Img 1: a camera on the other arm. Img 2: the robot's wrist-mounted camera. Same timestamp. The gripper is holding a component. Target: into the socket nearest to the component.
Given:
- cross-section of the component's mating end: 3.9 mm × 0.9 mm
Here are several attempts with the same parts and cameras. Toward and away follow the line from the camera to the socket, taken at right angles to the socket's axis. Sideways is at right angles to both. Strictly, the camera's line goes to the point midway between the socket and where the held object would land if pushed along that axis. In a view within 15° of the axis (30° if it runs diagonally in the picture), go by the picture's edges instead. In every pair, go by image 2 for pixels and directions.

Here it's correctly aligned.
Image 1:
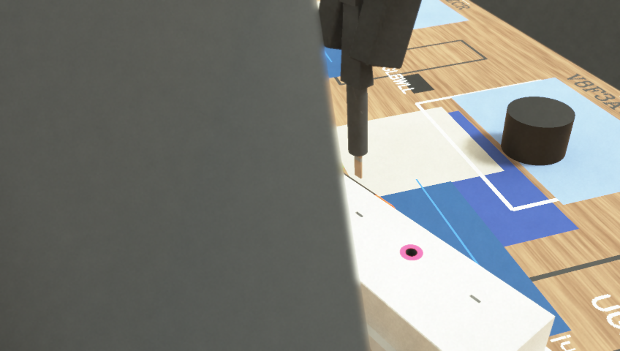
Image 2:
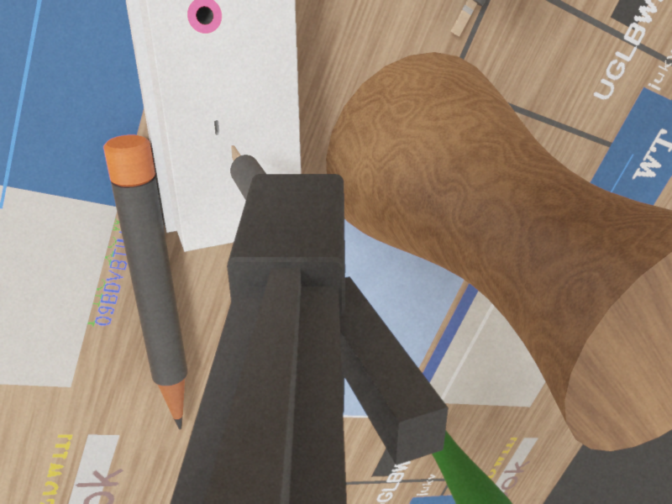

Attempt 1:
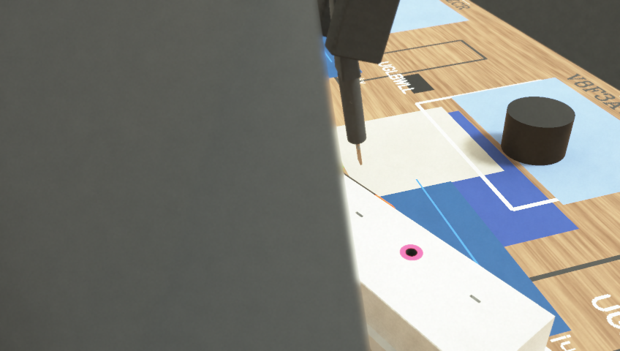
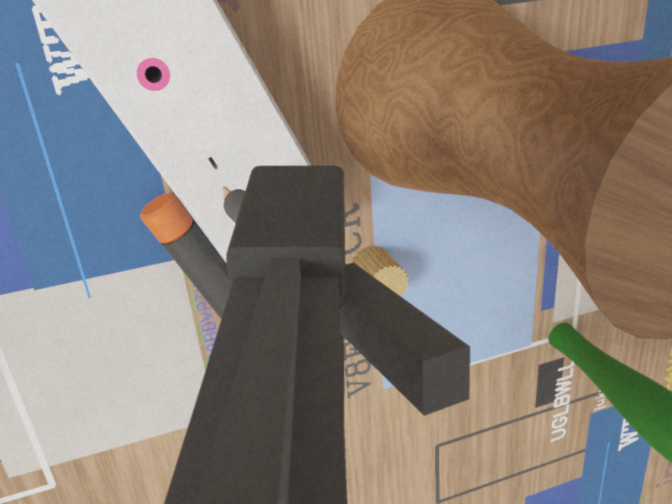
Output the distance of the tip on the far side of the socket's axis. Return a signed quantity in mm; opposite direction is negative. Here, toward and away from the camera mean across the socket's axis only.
0.2
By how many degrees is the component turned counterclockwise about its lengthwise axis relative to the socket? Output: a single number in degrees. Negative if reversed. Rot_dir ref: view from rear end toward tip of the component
-25.7
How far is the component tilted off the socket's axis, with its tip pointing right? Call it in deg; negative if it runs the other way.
-7.8
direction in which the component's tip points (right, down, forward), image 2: [-0.43, -0.31, 0.85]
